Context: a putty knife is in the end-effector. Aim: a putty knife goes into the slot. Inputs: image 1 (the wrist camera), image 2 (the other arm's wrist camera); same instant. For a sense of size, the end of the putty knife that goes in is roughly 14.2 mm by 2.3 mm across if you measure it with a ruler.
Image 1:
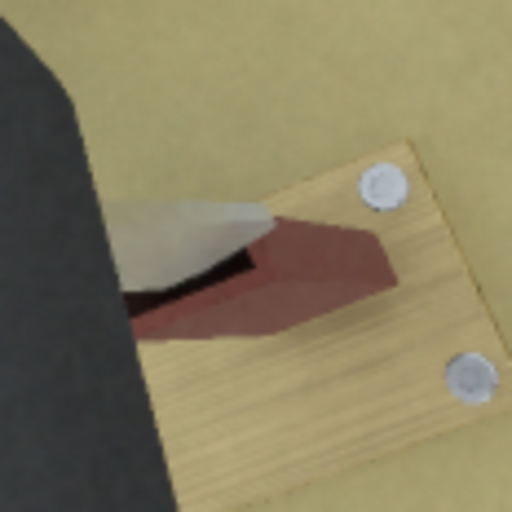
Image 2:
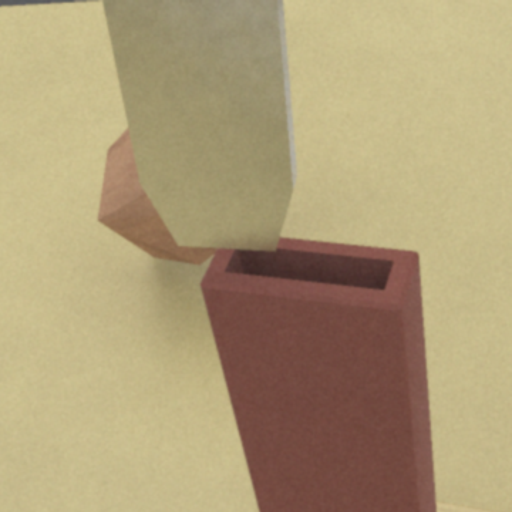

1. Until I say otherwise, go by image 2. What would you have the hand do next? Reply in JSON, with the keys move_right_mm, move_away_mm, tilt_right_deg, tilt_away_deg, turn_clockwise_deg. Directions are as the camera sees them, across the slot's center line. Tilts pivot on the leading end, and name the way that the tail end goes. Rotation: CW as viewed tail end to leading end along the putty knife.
{"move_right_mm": 7.2, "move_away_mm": -2.5, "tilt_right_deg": -4, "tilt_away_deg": 1, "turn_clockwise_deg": 8}
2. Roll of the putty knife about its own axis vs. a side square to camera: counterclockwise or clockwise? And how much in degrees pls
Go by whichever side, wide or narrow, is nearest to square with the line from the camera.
Clockwise, 16.4 degrees
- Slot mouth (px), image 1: (183, 278)
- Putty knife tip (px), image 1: (236, 245)
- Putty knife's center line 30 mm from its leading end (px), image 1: (144, 248)
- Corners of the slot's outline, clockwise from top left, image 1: (113, 287), (241, 234), (255, 268), (127, 321)
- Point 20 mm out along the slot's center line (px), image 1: (131, 275)
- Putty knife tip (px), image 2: (227, 244)
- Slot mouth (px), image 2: (308, 266)
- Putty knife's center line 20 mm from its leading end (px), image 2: (202, 66)
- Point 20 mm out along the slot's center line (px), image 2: (279, 92)
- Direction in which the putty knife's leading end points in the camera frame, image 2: [0.06, 0.69, 0.72]
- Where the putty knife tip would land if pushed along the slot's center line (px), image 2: (232, 263)
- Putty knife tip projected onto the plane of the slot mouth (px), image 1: (242, 245)
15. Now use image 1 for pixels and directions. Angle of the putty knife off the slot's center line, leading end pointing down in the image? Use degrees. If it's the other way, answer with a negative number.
-2.1
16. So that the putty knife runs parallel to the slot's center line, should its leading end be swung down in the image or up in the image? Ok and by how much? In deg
Down, 2.1 degrees
